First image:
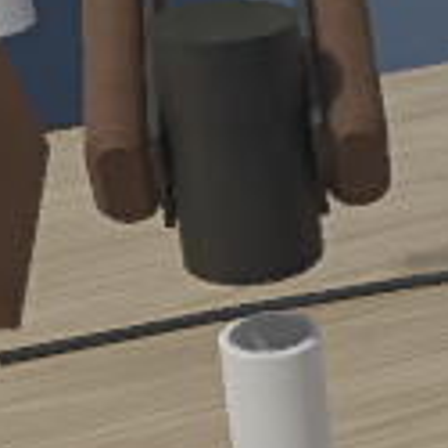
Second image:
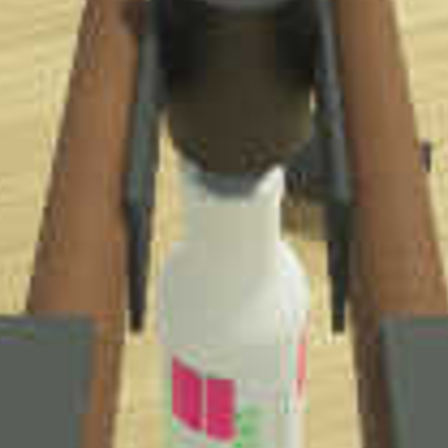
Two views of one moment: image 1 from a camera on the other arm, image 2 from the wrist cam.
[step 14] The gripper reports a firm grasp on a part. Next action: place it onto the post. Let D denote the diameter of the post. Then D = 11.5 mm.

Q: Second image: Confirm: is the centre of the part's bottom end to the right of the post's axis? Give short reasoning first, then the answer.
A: Bottom at (236, 120), post at (230, 160)
Gap along the axis ≈ 8.6 mm
Pushed straight on, it lands at (237, 169)
Its miss has a component of 6.9 px to the right
Scale that way ≈ 9.07 px/mm
Offset = 6.9 / 9.07 = 0.8 mm
Answer: Yes
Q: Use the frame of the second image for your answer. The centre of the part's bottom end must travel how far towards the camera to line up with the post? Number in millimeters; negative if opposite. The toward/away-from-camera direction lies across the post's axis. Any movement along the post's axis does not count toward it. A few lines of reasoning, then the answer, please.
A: The second image: bottom at (236, 120), post at (230, 160)
The first image: bottom at (254, 257), post at (270, 333)
Let g be the gap along the axis, d the offset away from the second image's camera, and s the offset to the right in the second image
s ≈ 0.8 mm
In the second image it looks 4.2 mm out along the axis: 0.6 g + 0.8 d = 4.2
In the first image it looks 8.4 mm out along the axis: 0.9 g - 0.43 d = 8.4
Solving: g = 8.7 mm, d = -1.3 mm
Answer: -1.3
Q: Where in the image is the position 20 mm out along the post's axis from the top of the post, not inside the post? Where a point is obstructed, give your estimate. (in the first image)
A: (250, 162)
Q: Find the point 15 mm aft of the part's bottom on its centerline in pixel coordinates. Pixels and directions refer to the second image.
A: (239, 26)
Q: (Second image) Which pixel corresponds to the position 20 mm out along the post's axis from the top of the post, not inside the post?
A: (229, 40)
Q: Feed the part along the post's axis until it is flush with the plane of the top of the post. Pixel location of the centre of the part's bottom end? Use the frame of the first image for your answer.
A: (262, 328)
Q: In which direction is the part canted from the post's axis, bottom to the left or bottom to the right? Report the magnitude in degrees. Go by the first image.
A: Right, 1 degree
